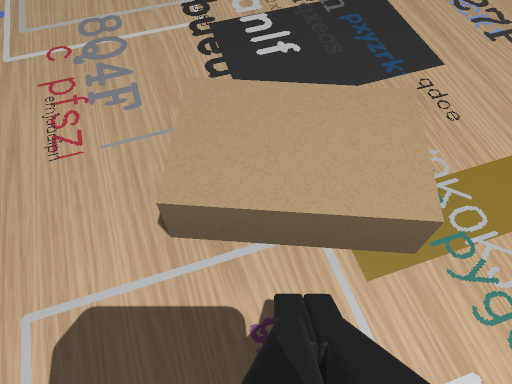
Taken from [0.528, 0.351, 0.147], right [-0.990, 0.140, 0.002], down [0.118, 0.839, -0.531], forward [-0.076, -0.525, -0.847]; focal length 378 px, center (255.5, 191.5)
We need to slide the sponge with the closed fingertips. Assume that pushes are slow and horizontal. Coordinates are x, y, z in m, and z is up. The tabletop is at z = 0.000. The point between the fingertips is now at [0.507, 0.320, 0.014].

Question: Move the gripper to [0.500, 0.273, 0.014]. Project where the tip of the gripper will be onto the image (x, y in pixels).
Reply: [296, 195]

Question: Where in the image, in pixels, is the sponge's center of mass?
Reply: [295, 161]

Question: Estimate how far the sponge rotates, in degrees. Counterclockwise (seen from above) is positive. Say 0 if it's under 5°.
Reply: 0

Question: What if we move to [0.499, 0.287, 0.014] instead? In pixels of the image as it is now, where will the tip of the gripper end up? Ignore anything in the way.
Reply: [306, 225]
